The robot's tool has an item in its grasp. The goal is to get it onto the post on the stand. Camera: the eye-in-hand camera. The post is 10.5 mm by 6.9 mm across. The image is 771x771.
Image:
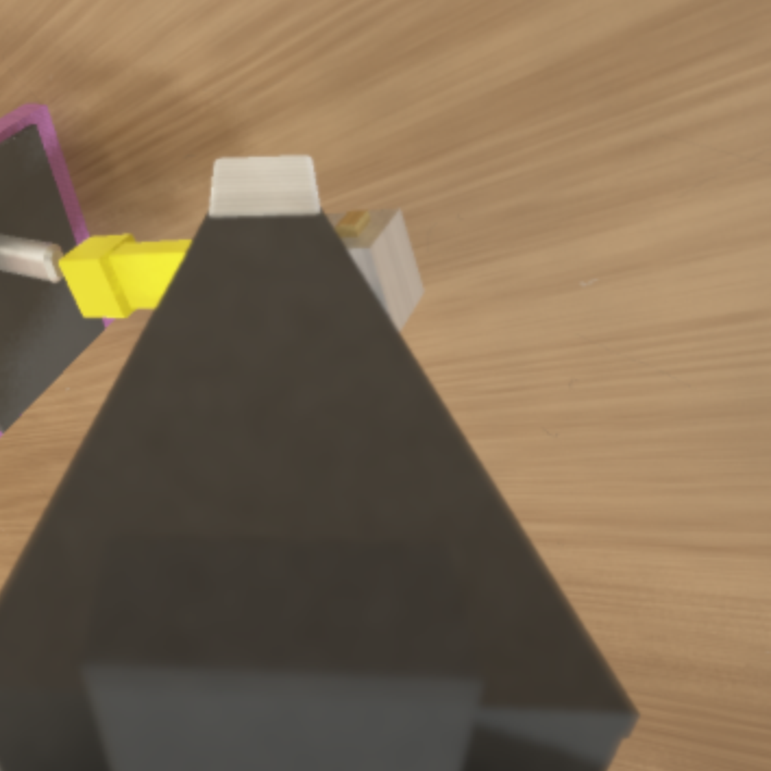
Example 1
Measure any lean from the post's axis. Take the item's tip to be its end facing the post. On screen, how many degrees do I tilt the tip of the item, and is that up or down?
8°, up
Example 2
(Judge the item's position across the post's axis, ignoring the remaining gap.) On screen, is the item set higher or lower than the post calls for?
lower
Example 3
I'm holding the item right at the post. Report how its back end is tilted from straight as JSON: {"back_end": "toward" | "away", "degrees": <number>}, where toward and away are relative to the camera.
{"back_end": "toward", "degrees": 9}
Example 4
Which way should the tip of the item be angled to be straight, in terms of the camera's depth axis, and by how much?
Toward the camera, 9°
